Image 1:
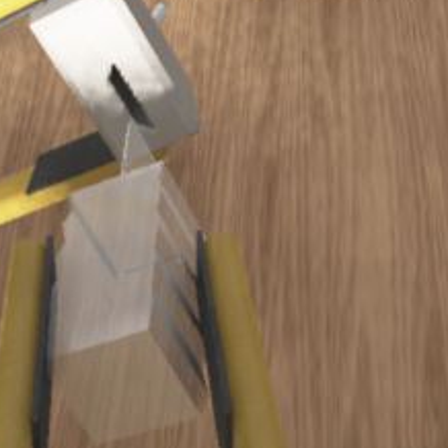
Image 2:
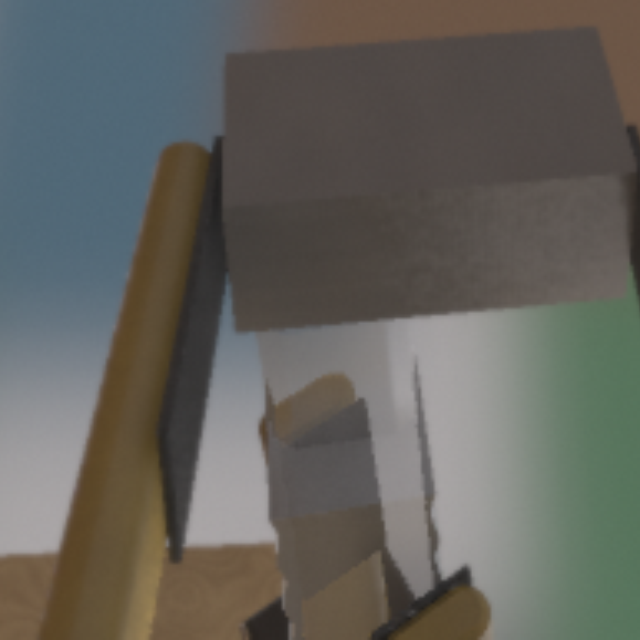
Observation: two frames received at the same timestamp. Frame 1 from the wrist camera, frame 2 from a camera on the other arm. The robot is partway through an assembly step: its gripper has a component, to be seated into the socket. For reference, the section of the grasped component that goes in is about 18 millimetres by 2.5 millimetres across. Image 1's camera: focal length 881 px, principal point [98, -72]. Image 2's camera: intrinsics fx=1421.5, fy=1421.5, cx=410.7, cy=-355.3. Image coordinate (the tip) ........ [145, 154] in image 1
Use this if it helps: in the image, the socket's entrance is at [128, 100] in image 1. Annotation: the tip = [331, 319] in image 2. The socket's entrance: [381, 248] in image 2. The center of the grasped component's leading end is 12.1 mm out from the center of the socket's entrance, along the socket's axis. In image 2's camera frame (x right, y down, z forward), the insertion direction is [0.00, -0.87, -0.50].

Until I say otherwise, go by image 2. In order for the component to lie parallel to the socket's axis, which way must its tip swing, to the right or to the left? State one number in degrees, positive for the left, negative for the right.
-3

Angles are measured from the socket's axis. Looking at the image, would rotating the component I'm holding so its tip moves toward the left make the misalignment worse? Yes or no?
Yes

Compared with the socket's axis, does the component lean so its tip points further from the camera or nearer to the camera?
Further

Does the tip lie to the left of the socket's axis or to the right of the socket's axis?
Left

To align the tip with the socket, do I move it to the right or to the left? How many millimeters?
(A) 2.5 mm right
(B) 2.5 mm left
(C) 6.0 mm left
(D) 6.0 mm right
D
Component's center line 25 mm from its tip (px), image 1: [136, 238]
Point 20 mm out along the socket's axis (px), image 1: [132, 156]
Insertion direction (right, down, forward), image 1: [0.00, -0.37, 0.93]
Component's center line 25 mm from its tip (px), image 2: [350, 463]
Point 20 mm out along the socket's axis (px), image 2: [384, 358]
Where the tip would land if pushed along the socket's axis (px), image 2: [328, 251]
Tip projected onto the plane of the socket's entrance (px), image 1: [142, 120]

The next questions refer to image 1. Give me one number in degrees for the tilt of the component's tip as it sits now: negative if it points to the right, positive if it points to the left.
-6°

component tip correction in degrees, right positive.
-6

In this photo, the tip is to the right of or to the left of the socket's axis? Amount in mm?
Right, 2.7 mm

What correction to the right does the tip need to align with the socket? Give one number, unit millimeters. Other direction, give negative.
-2.7
